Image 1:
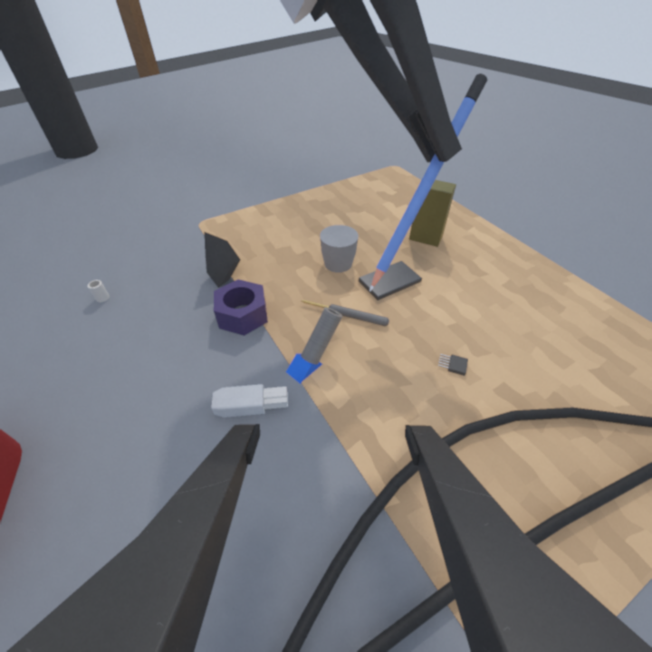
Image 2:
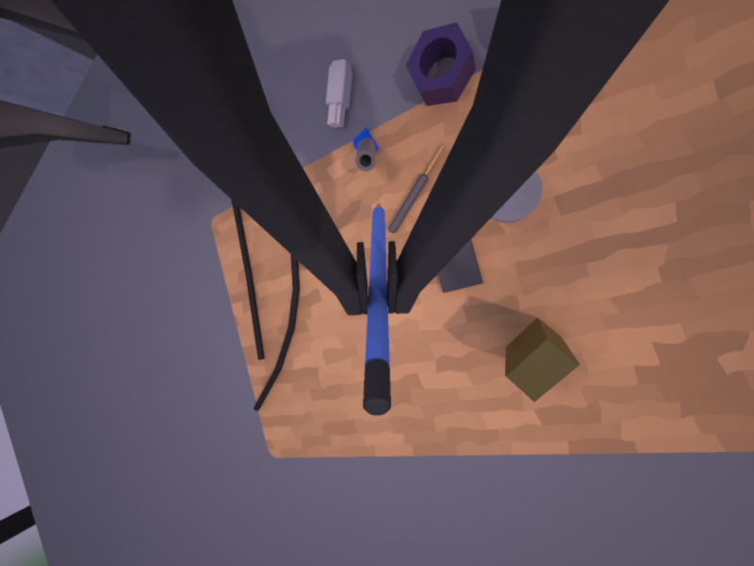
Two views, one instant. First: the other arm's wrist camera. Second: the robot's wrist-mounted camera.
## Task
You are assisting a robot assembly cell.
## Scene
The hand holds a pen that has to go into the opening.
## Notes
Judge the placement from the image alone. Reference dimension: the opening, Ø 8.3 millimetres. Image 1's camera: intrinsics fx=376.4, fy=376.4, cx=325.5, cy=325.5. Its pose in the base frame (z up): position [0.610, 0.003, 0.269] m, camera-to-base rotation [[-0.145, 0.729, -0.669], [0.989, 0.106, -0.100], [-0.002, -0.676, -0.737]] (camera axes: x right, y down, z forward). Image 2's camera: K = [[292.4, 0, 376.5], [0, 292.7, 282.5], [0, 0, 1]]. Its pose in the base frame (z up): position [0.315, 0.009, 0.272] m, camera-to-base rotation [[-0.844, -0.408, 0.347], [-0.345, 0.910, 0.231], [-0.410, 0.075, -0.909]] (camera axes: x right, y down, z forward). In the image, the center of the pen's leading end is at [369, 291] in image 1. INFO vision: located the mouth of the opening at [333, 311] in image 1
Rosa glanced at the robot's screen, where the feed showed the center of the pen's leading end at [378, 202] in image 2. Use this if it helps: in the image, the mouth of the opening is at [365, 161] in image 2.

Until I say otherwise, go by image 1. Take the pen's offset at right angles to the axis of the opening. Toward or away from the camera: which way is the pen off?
Away from the camera

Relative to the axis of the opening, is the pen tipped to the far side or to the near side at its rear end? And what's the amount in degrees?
1° to the near side

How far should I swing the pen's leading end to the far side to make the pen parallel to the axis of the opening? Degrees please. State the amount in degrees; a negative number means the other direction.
-1
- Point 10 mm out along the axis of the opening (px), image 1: [340, 299]
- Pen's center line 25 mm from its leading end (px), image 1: [386, 259]
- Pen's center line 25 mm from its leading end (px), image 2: [378, 218]
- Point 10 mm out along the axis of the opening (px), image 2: [365, 165]
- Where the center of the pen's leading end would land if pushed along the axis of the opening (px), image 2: [378, 190]
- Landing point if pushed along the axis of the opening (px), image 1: [355, 318]
